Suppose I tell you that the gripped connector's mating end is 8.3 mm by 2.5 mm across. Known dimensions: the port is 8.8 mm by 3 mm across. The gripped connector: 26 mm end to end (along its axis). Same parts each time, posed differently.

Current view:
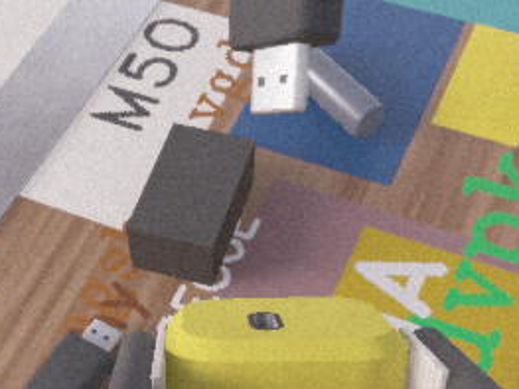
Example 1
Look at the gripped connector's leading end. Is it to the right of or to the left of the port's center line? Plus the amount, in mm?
0.7 mm right
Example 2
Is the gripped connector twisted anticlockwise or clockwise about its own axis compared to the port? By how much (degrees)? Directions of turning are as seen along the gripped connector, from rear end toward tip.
39.4° anticlockwise
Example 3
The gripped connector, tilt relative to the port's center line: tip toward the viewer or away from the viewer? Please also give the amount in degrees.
3.7° toward
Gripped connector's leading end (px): (277, 112)
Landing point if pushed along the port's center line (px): (269, 327)
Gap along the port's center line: 26.4 mm

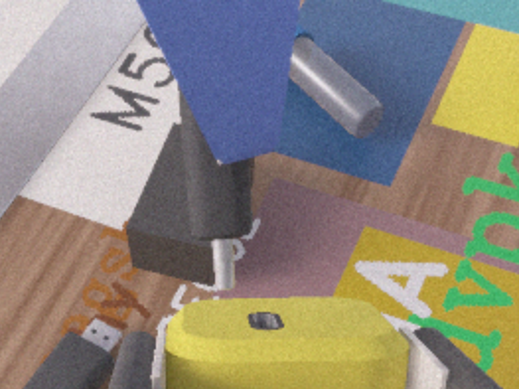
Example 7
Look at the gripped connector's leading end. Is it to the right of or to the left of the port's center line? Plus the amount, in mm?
5.5 mm left
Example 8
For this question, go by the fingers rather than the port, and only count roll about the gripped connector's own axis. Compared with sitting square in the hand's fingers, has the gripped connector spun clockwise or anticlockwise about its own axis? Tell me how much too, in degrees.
0.3° clockwise
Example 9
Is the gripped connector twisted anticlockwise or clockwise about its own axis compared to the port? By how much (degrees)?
0.3° clockwise
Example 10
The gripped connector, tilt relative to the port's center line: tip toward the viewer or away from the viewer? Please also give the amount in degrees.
7.5° away
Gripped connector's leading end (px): (225, 280)
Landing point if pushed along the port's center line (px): (224, 332)
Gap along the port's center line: 6.9 mm

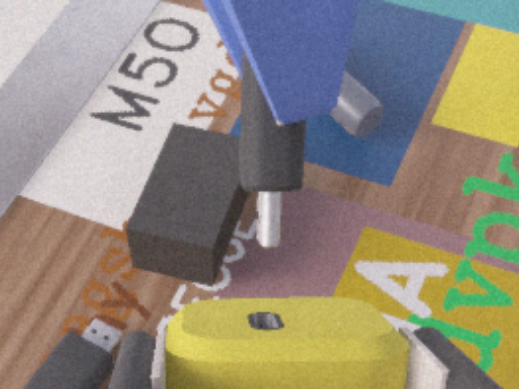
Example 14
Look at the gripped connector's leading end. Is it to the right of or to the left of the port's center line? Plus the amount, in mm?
0.0 mm
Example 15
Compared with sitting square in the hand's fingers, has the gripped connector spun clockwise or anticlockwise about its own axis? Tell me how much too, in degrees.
0.0°
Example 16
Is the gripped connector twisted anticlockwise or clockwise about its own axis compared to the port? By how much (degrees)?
0.0°
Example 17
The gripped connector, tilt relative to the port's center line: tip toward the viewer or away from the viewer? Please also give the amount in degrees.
0.0°
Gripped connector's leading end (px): (267, 243)
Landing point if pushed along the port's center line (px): (265, 321)
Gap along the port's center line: 10.6 mm

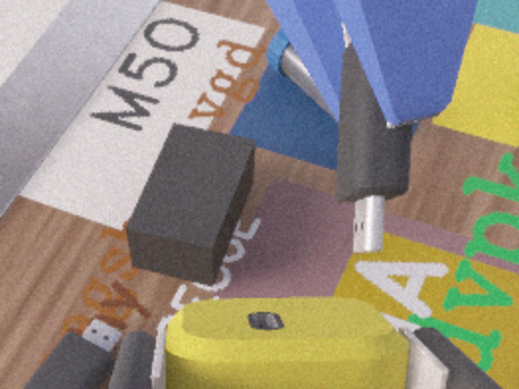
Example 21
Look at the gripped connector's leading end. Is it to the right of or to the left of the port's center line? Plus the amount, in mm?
13.3 mm right
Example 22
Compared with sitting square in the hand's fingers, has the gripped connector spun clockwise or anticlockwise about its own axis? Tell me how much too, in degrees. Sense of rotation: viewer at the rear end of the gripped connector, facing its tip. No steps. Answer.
0.0°
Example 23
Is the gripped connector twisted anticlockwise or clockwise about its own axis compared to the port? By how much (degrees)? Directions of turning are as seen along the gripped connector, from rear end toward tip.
0.6° anticlockwise
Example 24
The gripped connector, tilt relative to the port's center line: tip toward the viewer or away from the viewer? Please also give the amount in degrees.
10.1° toward
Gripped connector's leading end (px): (367, 252)
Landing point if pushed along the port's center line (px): (361, 318)
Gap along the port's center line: 9.0 mm

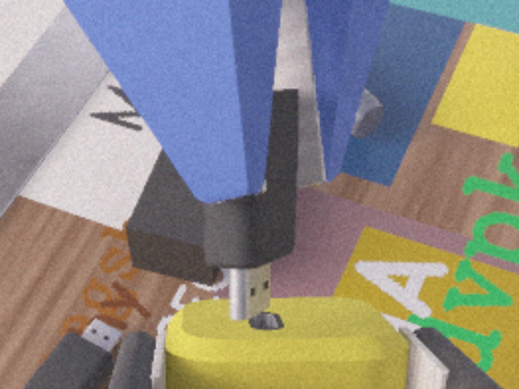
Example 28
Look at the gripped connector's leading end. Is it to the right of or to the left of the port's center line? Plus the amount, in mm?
2.0 mm left
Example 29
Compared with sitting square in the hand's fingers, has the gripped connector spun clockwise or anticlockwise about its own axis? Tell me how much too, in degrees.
3.6° anticlockwise
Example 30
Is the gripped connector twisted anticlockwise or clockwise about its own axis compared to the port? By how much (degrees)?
31.0° clockwise
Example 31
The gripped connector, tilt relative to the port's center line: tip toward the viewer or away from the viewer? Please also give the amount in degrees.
2.2° away
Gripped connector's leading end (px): (250, 313)
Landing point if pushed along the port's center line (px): (249, 335)
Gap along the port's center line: 3.0 mm

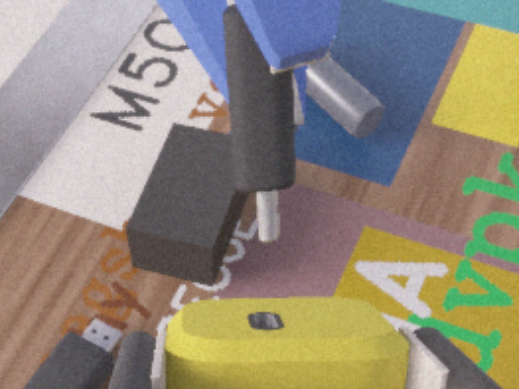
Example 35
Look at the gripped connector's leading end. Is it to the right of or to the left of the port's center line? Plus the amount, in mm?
0.2 mm right
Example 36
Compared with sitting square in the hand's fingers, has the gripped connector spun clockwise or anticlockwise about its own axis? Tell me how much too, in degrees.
9.1° clockwise
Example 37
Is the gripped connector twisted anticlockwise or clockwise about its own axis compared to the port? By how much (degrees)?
6.6° clockwise
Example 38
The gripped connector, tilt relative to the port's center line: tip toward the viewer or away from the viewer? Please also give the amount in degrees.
11.3° away
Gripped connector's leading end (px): (269, 231)
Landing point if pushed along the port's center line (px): (266, 323)
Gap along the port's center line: 12.2 mm

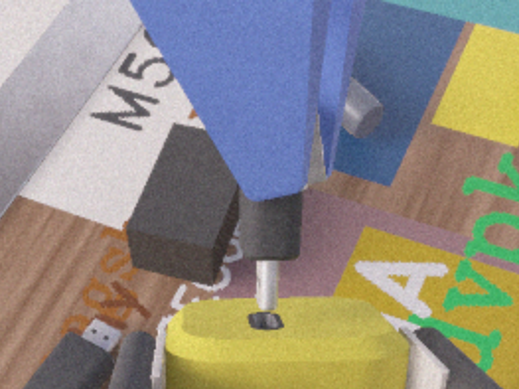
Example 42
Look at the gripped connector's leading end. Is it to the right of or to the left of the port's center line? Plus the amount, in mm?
0.1 mm right
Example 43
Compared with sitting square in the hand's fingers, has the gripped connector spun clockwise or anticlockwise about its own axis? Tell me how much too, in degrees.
18.2° anticlockwise
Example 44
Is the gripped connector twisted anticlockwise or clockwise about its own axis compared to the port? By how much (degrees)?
0.0°
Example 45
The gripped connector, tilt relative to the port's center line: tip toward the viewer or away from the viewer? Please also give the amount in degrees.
0.4° away
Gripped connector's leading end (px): (266, 304)
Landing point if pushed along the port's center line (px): (265, 320)
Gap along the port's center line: 2.3 mm

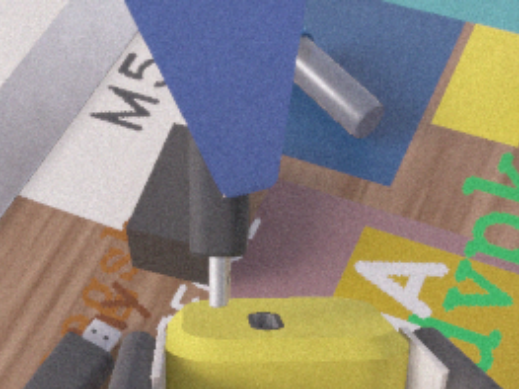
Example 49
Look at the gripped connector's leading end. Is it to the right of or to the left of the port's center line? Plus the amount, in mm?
6.4 mm left
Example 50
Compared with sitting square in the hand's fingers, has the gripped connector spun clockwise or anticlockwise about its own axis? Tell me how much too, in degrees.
5.8° clockwise
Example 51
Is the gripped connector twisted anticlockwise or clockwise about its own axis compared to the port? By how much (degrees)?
5.8° clockwise
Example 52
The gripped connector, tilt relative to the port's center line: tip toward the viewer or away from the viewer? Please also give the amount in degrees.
0.0°
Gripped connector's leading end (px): (220, 301)
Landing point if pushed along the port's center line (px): (219, 322)
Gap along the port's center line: 2.9 mm
